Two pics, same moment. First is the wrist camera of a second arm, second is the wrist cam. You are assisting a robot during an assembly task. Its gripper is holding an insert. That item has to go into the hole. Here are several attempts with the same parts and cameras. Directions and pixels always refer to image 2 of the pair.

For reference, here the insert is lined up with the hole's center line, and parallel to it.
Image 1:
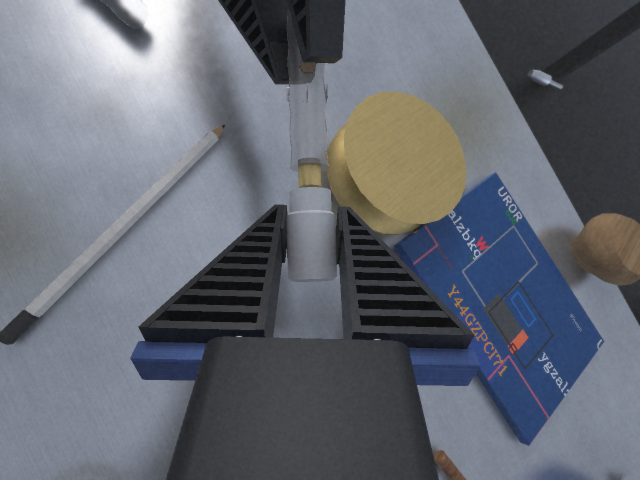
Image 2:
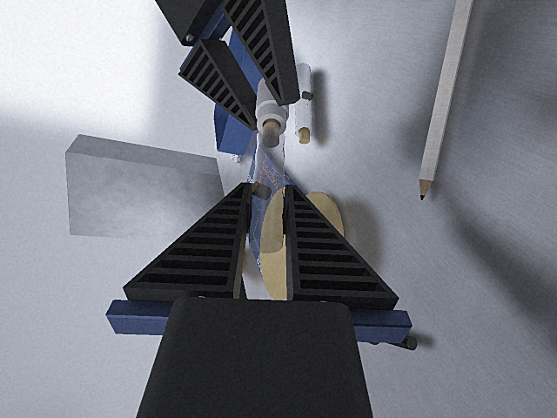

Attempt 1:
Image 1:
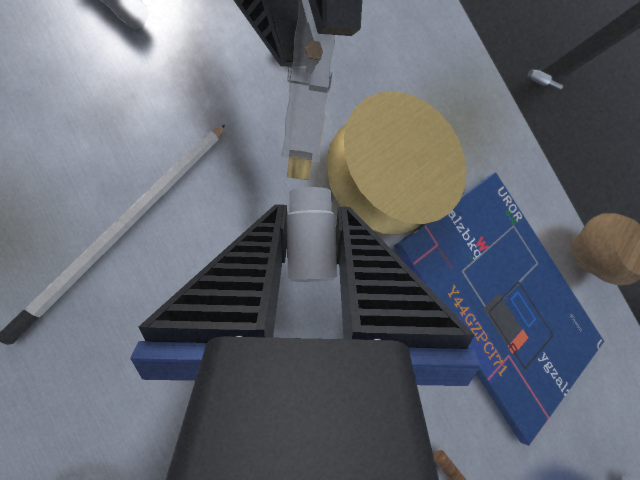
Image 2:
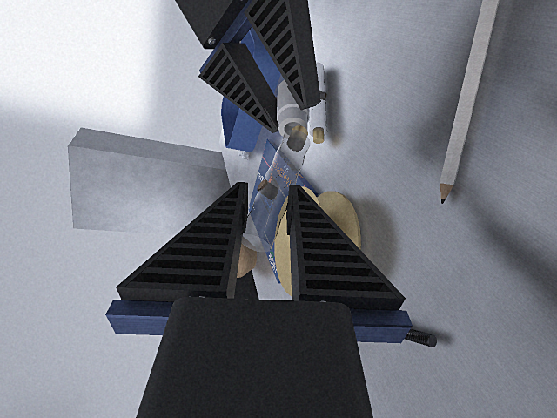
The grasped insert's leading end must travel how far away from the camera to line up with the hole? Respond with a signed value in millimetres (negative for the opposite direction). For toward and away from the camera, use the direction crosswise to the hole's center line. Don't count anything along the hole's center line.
2.8
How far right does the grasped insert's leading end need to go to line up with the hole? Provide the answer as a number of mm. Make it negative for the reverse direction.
-4.2
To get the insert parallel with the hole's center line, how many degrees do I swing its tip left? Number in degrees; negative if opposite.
16
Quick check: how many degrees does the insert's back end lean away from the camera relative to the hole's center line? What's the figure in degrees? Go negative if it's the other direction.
-3
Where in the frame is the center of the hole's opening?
x=293, y=129
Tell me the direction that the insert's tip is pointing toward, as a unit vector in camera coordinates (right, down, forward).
[0.30, -0.79, 0.54]

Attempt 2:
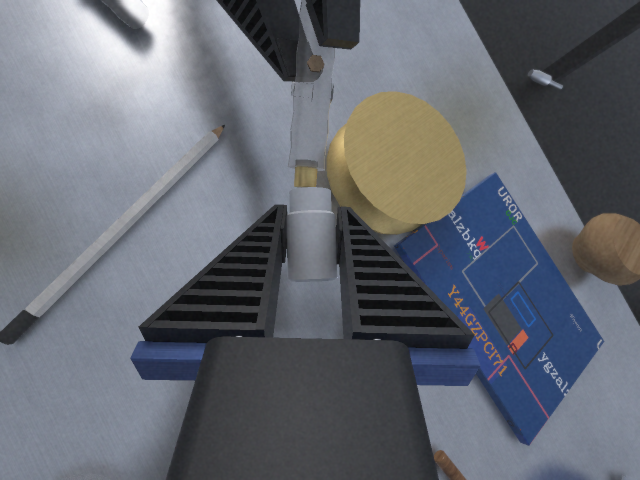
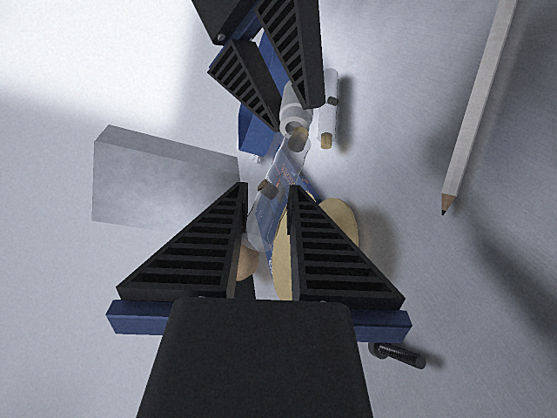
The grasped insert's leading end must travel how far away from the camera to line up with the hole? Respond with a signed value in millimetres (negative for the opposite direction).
-0.5
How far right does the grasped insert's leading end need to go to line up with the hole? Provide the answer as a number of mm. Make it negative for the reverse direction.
-4.2
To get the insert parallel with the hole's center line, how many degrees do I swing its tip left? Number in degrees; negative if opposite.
11
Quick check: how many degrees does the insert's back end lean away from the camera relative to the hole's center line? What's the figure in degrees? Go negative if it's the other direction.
-1
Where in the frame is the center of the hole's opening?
x=294, y=128
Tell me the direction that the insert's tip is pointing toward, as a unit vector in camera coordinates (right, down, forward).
[0.31, -0.77, 0.55]

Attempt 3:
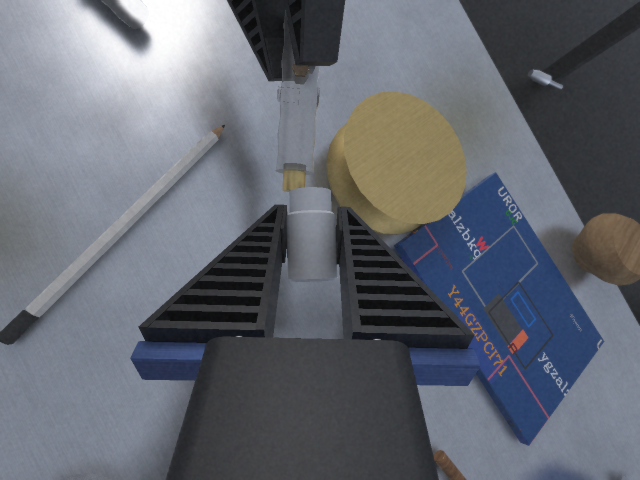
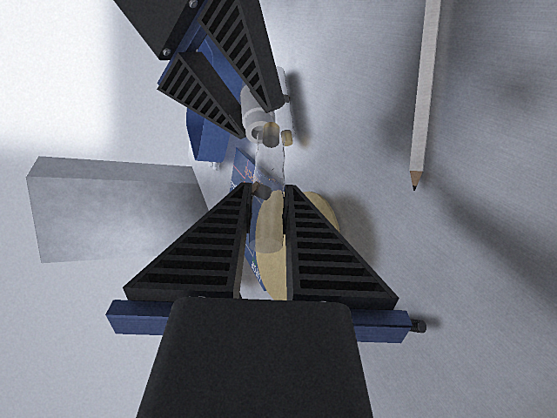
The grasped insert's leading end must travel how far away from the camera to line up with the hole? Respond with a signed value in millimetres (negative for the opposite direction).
3.2
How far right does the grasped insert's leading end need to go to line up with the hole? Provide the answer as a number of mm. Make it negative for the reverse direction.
-6.8
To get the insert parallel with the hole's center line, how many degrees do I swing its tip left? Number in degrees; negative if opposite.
8
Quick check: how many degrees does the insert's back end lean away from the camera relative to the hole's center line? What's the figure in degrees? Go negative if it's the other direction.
-1
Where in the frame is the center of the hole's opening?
x=260, y=132
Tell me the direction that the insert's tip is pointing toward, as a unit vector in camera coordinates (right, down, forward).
[0.02, -0.83, 0.56]
